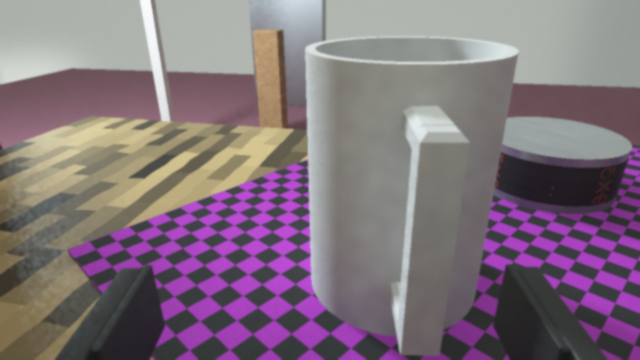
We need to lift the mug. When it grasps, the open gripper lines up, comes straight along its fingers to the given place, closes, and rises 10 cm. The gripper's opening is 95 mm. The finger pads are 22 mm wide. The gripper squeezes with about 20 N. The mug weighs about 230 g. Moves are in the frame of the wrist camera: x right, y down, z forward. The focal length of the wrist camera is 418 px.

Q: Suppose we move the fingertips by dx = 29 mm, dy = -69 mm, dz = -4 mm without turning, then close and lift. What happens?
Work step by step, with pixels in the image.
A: Open fingertips: [261, 48] and [613, 43]
Their height above the table: 109 mm
Way in: clear.
Between the pads: nothing. They close 4 mm short of it.
Answer: The fingers miss it, and close on air.

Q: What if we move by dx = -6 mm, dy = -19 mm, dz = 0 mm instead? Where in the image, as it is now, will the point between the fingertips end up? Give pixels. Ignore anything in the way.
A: [305, 227]
